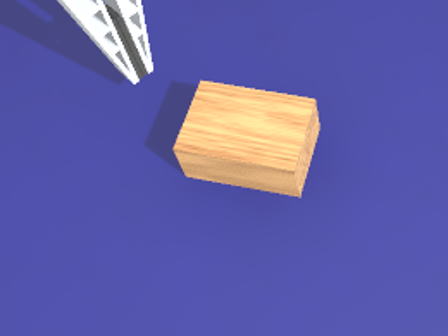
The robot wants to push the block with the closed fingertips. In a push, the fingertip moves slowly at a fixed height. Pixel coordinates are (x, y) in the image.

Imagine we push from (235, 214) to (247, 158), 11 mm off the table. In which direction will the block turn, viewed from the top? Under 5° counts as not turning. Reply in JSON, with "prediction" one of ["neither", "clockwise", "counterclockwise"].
{"prediction": "neither"}
